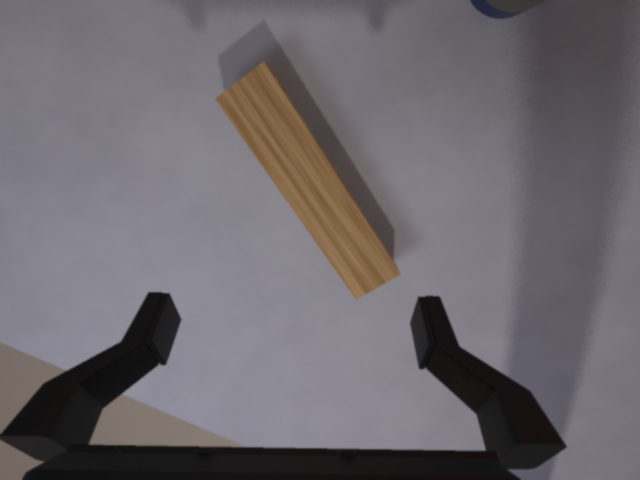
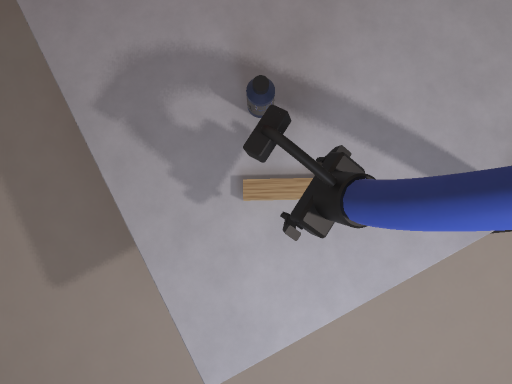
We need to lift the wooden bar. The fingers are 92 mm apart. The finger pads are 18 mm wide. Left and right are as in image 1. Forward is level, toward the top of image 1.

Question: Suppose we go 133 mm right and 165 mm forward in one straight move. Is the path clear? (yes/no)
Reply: yes
